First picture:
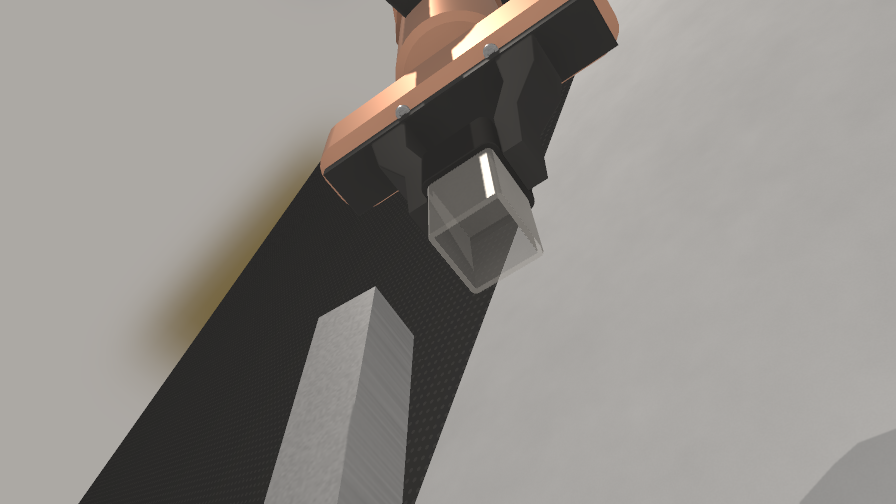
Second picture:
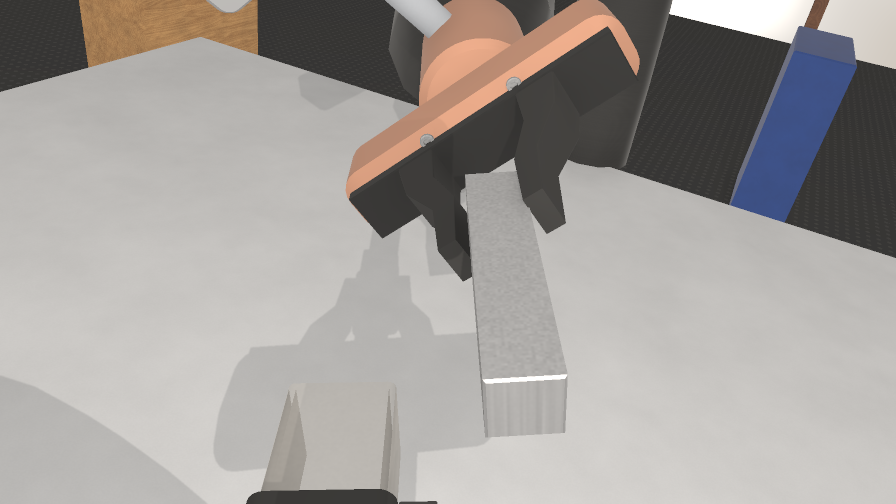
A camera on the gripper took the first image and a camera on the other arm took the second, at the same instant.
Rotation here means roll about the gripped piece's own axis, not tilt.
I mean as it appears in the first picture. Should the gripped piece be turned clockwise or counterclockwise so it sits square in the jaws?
Clockwise
